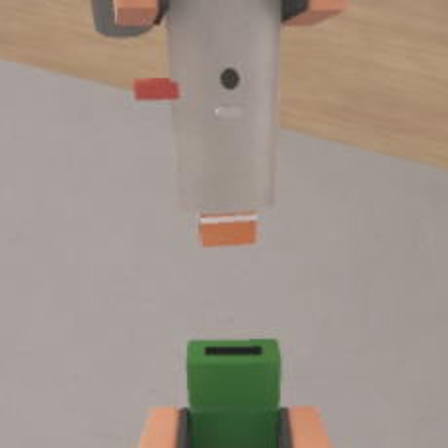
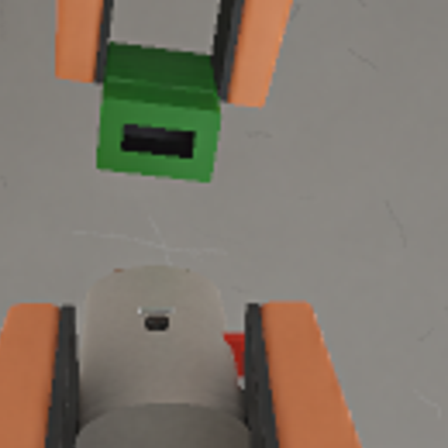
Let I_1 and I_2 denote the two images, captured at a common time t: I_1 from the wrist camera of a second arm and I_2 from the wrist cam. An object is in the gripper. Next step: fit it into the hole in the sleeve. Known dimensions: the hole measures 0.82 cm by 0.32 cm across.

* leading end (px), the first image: [227, 242]
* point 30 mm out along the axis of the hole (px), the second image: [163, 256]
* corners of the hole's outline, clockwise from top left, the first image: [205, 346], [261, 346], [262, 354], [204, 355]

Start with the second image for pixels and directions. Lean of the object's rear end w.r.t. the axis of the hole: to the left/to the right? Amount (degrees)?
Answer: 1° right
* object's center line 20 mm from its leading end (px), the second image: [157, 356]
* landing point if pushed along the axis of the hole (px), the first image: [228, 322]
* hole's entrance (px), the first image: [233, 350]
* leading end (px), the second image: [151, 281]
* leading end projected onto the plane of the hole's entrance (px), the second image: [150, 233]
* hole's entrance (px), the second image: [158, 141]

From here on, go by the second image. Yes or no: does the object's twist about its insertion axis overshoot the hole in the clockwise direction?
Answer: No

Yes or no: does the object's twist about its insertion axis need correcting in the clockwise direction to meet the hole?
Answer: Yes
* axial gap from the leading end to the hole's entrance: 12.4 mm

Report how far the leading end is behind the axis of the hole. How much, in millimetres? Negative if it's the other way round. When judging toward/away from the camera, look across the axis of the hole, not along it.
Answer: 11.3

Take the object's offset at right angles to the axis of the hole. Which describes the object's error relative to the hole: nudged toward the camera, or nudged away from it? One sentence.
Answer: It's nudged away from the camera.

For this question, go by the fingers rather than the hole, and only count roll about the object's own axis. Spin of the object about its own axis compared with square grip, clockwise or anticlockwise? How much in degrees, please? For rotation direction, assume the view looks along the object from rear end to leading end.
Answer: 0°

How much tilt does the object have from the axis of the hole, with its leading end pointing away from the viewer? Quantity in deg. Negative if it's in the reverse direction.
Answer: 6
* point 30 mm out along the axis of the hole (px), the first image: [231, 114]
